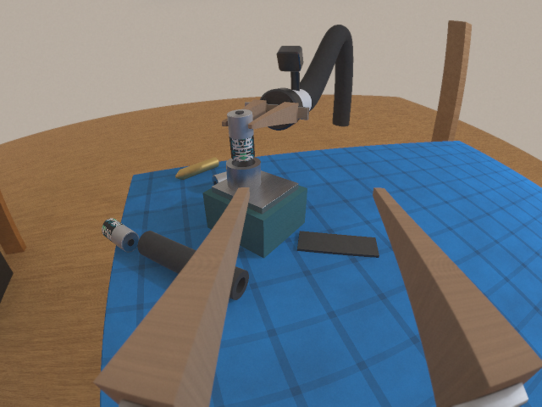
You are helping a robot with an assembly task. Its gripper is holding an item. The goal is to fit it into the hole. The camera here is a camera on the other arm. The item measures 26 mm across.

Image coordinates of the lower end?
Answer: (243, 156)
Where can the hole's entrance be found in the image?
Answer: (243, 162)
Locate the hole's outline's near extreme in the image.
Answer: (243, 167)
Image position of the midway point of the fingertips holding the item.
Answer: (236, 125)
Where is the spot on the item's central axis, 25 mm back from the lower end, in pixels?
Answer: (241, 135)
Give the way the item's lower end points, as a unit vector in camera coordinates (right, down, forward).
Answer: [0.03, 0.80, 0.60]
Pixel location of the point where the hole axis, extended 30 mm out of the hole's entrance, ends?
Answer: (242, 136)
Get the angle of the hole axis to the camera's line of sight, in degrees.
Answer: 67
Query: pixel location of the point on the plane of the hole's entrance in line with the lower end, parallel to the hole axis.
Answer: (243, 162)
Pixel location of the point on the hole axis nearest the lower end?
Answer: (243, 156)
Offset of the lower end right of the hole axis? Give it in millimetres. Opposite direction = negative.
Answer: 0.0
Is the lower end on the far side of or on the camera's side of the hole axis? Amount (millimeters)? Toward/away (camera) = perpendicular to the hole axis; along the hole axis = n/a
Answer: Hard to tell from this view: probably between 9.0 mm to the camera's side and 3.0 mm to the far side. I'd look again from closer, or from another side.
